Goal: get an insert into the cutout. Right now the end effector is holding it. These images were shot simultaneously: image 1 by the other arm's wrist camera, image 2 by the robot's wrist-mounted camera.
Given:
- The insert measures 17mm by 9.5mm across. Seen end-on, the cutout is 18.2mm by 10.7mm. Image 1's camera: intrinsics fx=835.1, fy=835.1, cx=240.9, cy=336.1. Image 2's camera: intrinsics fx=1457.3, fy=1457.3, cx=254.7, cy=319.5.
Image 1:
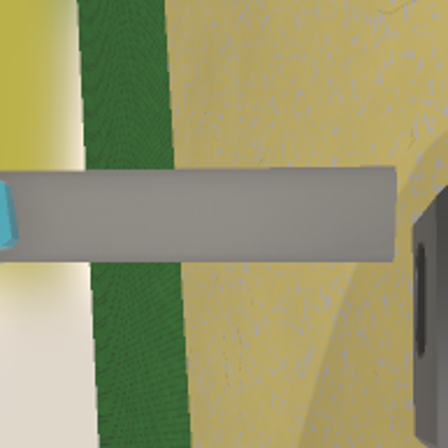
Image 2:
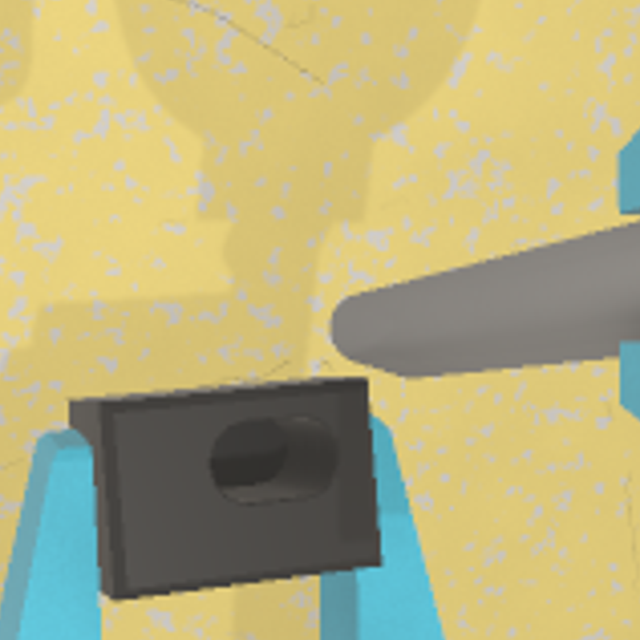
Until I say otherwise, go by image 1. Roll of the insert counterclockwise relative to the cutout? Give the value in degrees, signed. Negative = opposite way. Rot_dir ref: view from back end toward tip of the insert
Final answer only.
-21
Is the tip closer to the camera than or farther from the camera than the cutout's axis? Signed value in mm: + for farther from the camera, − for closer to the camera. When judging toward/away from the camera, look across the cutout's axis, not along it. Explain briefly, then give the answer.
Image 1: tip at x=393, y=214, cutout at x=420, y=300
Image 2: tip at x=386, y=336, cutout at x=276, y=459
Let g be the gap along the axis, d the offset away from image 1's camera, and s the offset downward in image 1
s ≈ -14.2 mm
In image 1 it looks 4.7 mm out along the axis: 0.99 g + 0.15 d + 0.01 s = 4.7
In image 2 it looks -19.2 mm across the axis (down is positive): -0.99 d + 0.12 s = -19.2
Solving: g = 2.2 mm, d = 17.7 mm
Answer: 17.7
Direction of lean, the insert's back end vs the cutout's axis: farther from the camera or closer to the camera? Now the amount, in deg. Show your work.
If it were straight, the insert would be seen about 83° from end-on
It's seen about 86° from end-on
Its back end leans 86 - 83 = 3° farther from the camera, so its tip points closer to the camera
Answer: 3 deg farther
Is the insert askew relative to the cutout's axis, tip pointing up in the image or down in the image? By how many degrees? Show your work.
Tip at x=393, y=214
50 mm back along its center line: x=117, y=216
If it were straight, that would be at x=114, y=217
The difference has a component of 1.5 px up in the image
At about 5.55 px/mm, that's 1.5 / 5.55 = 0.3 mm
Its back end leans asin(0.3 / 50) = 0° that way
Answer: 0 deg
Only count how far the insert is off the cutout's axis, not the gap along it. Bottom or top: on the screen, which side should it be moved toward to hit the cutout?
bottom
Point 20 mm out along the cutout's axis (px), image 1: x=293, y=300
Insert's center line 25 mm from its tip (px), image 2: x=468, y=322
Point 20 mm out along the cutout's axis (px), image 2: x=328, y=468
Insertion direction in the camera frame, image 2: [-0.30, 0.04, 0.95]
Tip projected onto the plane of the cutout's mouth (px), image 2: x=380, y=336
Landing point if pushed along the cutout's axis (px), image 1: x=406, y=214
